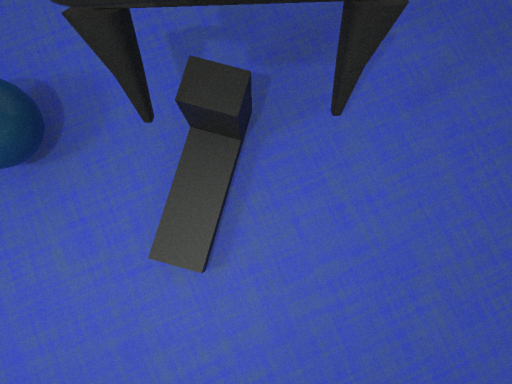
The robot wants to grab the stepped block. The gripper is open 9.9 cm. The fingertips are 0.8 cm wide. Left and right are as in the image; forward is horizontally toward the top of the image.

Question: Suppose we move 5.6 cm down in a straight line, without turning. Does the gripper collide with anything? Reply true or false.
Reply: true
